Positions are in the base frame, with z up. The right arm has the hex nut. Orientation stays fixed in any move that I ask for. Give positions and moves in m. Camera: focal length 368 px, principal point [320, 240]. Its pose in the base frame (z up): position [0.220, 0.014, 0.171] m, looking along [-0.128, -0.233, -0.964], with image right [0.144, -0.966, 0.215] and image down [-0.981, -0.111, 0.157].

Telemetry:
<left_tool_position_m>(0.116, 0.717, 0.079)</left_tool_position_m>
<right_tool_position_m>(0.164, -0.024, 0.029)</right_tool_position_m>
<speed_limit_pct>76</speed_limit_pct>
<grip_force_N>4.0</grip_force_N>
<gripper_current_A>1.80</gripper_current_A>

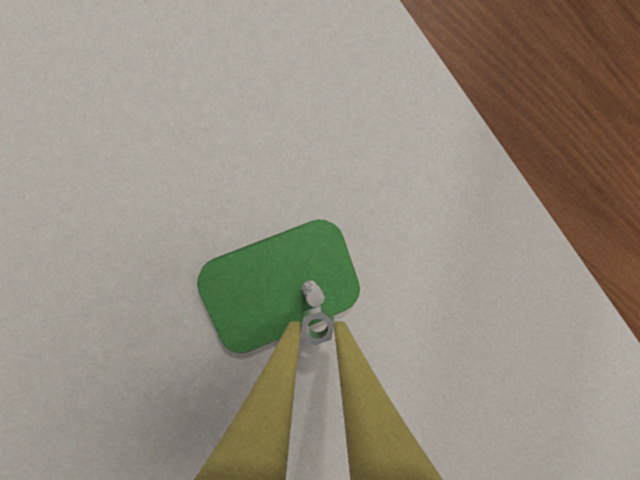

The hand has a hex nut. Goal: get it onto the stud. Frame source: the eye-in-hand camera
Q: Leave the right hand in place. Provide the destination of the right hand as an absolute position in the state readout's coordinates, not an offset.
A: (0.164, -0.024, 0.029)

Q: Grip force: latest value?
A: 4.0 N

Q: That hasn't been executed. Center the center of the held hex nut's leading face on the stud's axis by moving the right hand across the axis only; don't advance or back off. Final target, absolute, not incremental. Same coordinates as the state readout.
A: (0.173, -0.023, 0.029)
